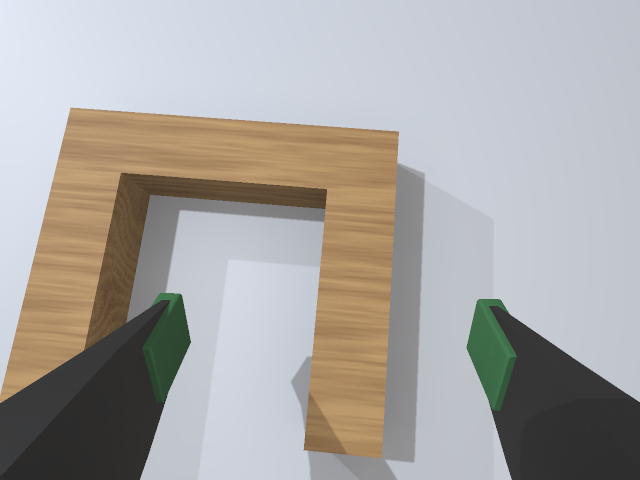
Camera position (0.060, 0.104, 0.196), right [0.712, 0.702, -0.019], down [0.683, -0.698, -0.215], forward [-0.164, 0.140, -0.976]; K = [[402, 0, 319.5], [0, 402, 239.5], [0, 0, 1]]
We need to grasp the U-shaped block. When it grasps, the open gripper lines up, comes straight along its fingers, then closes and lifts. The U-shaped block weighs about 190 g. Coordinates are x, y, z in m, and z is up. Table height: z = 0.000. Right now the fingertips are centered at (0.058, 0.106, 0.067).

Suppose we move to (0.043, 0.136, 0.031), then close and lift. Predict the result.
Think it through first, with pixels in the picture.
Open fingertips: (246, 240) and (459, 244)
Their height above the table: 0.031 m
Way in: clear.
The fingers overlap it by 0.006 m from their tips.
Width at the pads: 0.029 m
Once gripped, the pads press on it about 5° from head-on.
Weight: about 190 g
Center of mass: (224, 241)
The pads can hold that.
Answer: It's held firmly, and lifts cleanly.
